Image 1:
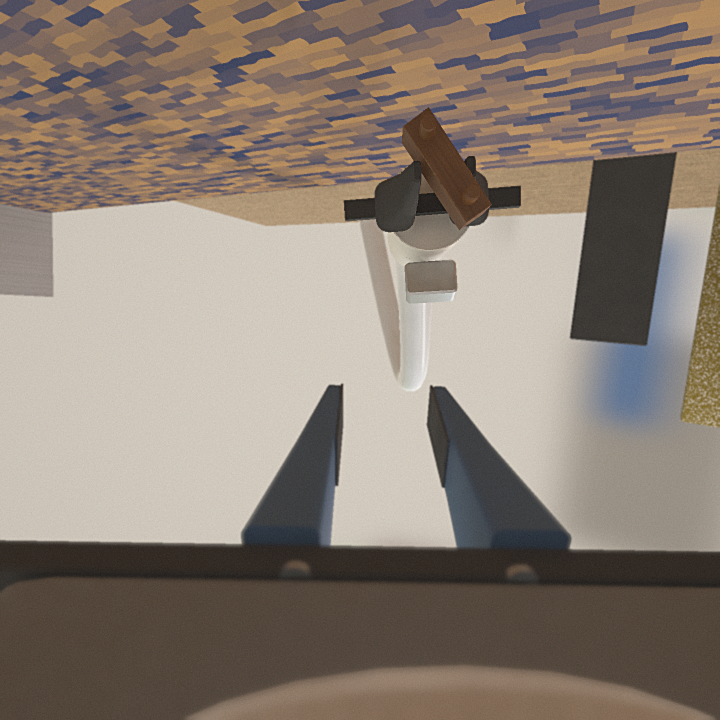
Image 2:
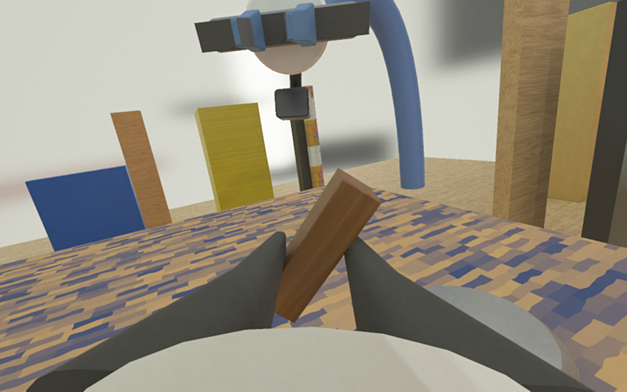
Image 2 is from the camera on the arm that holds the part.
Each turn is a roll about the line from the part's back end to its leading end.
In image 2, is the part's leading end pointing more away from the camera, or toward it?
away
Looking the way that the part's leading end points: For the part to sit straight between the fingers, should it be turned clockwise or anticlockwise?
anticlockwise
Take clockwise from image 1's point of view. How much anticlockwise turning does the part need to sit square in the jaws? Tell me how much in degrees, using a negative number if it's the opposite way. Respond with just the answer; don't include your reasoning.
-31
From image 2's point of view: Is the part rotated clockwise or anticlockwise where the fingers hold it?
clockwise
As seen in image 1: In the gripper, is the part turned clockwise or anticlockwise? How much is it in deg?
31° anticlockwise
